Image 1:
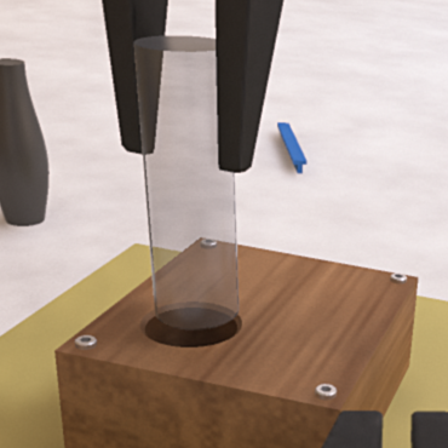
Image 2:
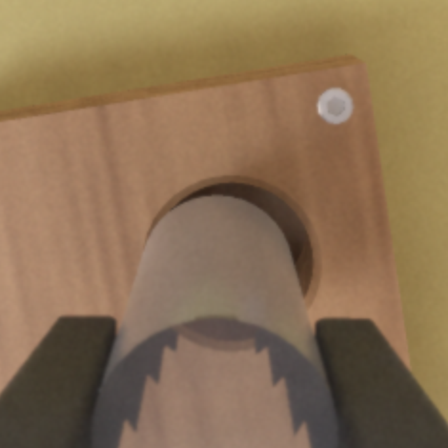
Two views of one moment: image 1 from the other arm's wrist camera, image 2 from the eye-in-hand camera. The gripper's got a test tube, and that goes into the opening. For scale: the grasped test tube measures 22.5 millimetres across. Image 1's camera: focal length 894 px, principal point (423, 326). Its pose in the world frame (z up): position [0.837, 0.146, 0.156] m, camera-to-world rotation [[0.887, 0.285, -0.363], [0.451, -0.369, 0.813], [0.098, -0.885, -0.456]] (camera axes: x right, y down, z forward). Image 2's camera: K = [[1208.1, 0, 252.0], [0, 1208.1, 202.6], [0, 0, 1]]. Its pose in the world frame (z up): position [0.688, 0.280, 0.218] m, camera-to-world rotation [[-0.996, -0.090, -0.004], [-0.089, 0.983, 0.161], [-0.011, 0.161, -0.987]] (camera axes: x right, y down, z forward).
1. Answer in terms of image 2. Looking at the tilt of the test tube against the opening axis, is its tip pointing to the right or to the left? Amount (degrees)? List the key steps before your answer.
Tip at (216, 268)
50 mm back along its center line: (215, 367)
If it were straight, that would be at (198, 366)
The difference has a component of 17.0 px to the right
At about 9.17 px/mm, that's 17.0 / 9.17 = 1.9 mm
Its back end leans asin(1.9 / 50) = 2° that way, so its tip points to the left
Answer: 2 deg left
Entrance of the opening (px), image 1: (191, 323)
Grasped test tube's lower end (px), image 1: (197, 313)
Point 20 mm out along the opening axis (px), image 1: (190, 257)
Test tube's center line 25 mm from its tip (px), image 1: (192, 227)
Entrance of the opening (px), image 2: (231, 264)
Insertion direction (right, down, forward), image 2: [0.01, -0.16, 0.99]
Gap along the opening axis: 3.8 mm
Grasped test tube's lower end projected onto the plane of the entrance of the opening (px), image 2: (217, 263)
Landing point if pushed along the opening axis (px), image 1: (197, 325)
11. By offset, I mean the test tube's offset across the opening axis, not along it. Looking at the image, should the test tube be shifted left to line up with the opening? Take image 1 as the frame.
Yes
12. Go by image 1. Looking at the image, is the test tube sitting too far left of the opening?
No
